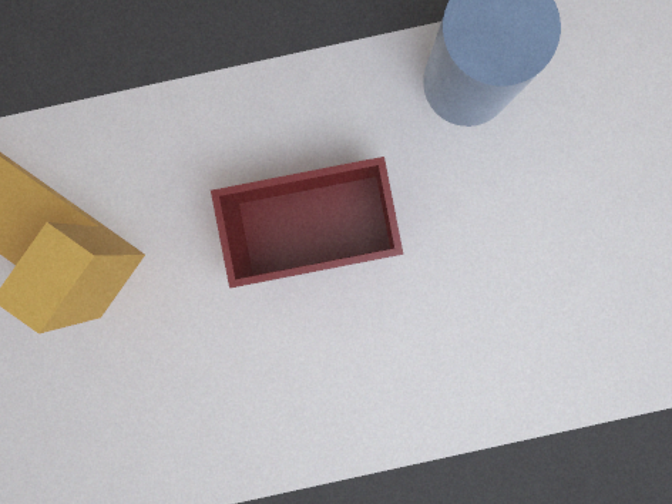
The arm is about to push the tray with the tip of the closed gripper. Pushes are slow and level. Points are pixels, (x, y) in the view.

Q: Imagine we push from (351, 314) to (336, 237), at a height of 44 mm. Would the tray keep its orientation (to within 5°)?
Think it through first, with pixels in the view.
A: In the view, it goes mostly up.
The center of mass is at (312, 224). Projected to the push's height, it's at (308, 223).
The push's line passes right of the center of mass.
Pushing up, right of the center of mass, turns it counterclockwise.
Answer: No
